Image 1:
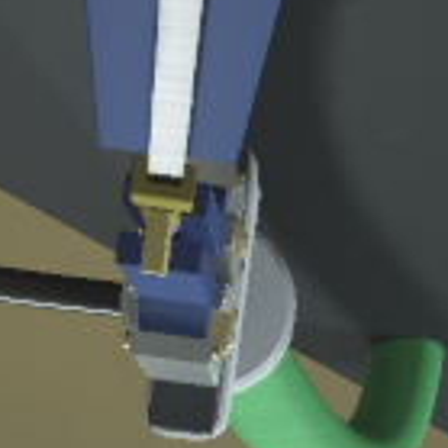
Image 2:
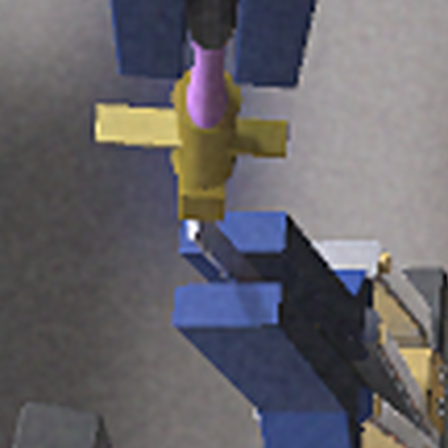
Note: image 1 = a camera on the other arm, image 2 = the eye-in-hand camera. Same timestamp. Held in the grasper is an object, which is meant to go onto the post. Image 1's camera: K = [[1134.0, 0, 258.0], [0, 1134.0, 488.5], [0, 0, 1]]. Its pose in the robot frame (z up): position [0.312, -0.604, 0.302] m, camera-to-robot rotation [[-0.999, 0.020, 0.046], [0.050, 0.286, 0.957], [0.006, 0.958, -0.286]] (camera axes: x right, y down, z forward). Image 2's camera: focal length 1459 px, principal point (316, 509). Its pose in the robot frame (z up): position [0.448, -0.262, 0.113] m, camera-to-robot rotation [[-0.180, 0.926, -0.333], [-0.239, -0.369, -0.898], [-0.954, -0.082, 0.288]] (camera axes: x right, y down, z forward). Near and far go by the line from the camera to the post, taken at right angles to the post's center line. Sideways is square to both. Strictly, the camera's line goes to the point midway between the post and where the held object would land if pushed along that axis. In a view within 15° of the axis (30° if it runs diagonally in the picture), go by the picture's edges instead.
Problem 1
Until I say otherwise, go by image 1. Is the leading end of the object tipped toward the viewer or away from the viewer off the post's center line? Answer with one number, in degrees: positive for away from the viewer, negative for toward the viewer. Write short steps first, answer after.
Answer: Leading end at (163, 179)
50 mm back along its center line: (161, 224)
If it were straight, that would be at (152, 304)
The difference has a component of 74.2 px away from the viewer
At about 4.15 px/mm, that's 74.2 / 4.15 = 17.9 mm
Its tail end leans asin(17.9 / 50) = 21° that way, so its leading end points toward the viewer
Answer: -21

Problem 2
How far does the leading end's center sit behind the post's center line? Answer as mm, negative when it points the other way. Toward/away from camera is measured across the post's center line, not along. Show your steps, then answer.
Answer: Image 1: leading end at (163, 179), post at (165, 170)
Image 2: leading end at (202, 186), post at (193, 220)
Let g be the gap along the axis, d the offset away from image 1's camera, and s the offset to the right in image 1
s ≈ -0.2 mm
In image 1 it looks 1.5 mm out along the axis: 0.53 g - 0.85 d = 1.5
In image 2 it looks 4.3 mm across the axis (right is positive): 0.72 d + 0.69 s = 4.3
Solving: g = 12.7 mm, d = 6.2 mm
Answer: 6.2

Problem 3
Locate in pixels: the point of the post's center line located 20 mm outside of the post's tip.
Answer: (160, 232)

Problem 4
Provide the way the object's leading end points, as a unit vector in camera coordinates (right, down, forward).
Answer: [0.09, 0.08, -0.99]

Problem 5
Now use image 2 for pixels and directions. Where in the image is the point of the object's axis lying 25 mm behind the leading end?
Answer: (206, 108)

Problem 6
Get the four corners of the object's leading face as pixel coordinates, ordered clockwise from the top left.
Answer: (181, 148), (227, 152), (223, 223), (177, 220)

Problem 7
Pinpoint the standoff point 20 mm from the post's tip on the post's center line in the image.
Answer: (144, 165)

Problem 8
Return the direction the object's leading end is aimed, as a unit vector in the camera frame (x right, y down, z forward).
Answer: [-0.10, 0.19, 0.98]

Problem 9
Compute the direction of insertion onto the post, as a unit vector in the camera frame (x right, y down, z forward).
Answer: [0.26, 0.20, 0.94]

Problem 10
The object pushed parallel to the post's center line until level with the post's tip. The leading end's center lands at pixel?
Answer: (230, 219)

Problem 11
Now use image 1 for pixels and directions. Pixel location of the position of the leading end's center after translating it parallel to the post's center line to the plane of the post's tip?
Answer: (167, 138)
